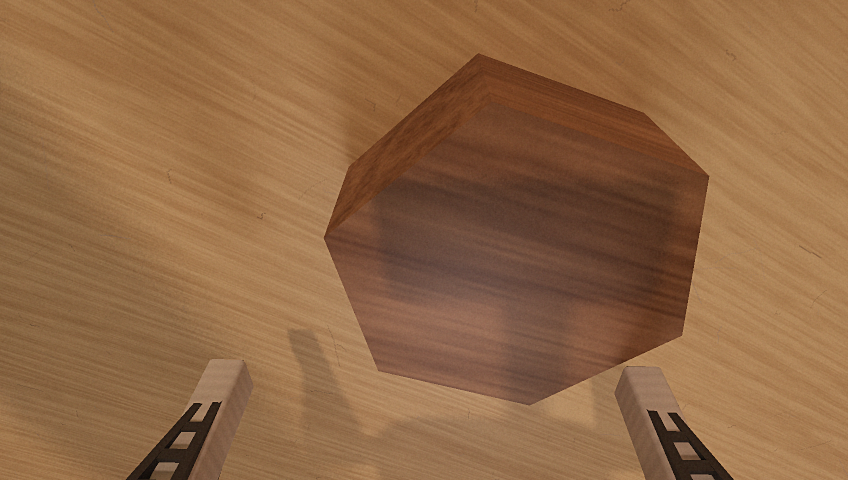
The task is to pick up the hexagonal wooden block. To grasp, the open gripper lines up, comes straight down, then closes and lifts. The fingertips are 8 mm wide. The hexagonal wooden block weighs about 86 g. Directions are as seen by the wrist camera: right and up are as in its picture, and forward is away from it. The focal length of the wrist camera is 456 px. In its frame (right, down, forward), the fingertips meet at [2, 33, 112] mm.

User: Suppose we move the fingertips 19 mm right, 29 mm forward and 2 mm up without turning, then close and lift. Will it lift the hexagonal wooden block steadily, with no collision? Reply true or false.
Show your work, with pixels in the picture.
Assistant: Open fingertips: [348, 340] and [642, 344]
Their height above the table: 9 mm
Way in: clear.
The fingers overlap it by 22 mm from their tips.
They meet a corner or a slope.
That's too steep for friction to hold.
Answer: false
